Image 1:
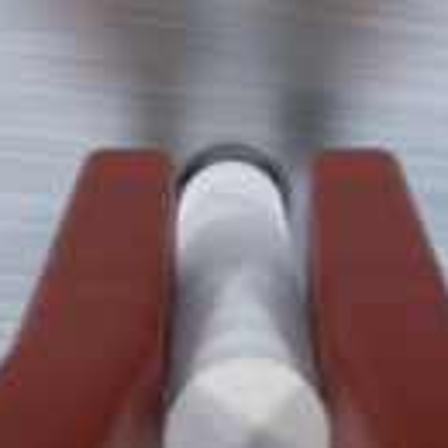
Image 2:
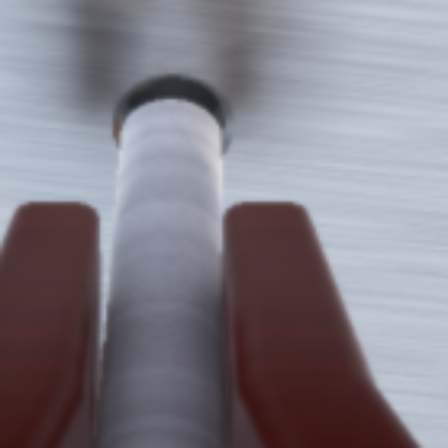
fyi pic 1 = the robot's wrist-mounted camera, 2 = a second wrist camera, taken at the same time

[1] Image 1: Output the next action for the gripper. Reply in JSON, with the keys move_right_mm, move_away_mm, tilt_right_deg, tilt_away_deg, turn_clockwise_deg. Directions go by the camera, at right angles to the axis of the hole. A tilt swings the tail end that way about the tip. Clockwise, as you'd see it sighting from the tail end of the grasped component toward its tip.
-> {"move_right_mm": -0.2, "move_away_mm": -0.1, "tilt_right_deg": -1, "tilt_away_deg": 9, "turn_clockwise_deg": 0}
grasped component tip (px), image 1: x=230, y=213
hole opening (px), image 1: x=228, y=202
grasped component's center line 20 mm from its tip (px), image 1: x=236, y=285
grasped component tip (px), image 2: x=171, y=137
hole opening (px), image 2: x=173, y=126
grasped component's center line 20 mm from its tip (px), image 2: x=165, y=296
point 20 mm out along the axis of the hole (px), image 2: x=172, y=253
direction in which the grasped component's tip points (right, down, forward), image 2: [0.03, -0.54, 0.84]
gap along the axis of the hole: 2.1 mm
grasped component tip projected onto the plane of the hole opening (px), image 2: x=171, y=125
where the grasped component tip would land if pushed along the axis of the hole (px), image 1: x=230, y=203
